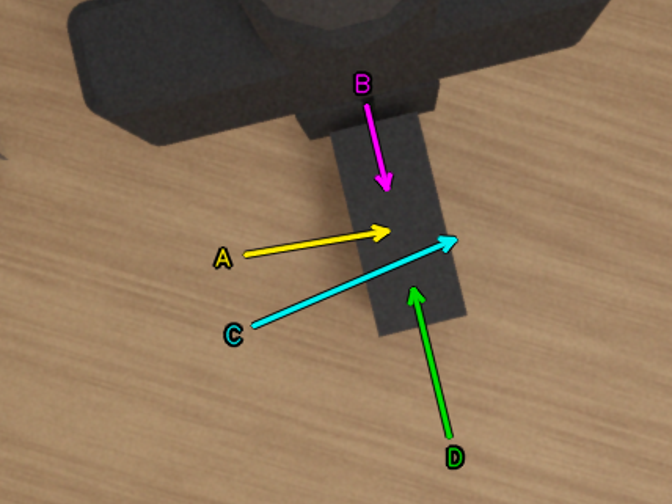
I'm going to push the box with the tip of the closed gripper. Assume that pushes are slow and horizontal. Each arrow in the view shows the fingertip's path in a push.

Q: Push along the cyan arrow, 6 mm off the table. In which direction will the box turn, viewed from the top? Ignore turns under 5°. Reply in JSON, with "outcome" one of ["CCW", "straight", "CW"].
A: {"outcome": "CCW"}
